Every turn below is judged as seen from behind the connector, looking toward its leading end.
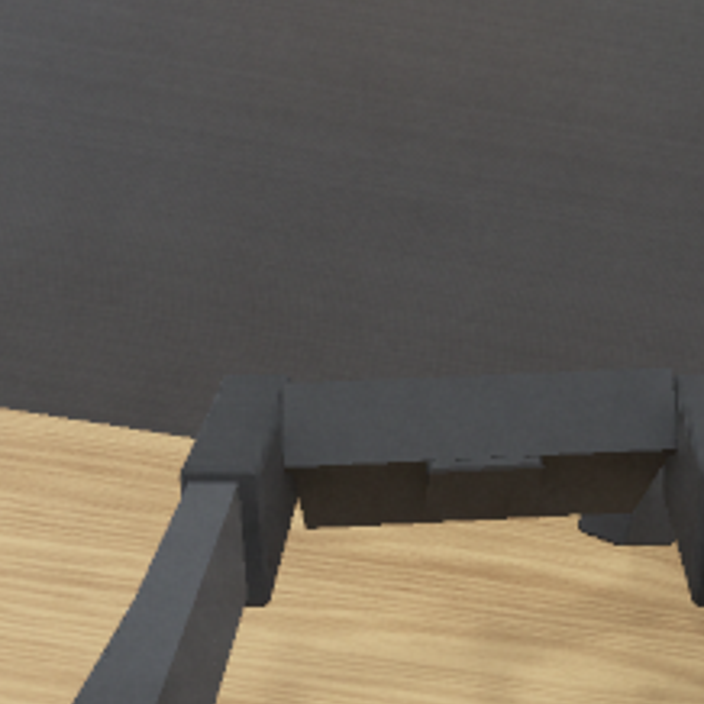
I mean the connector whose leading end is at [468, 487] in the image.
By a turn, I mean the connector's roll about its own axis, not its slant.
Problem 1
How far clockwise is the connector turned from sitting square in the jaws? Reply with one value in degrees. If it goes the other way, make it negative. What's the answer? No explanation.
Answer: -4
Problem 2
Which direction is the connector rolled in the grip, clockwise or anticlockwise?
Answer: Anticlockwise
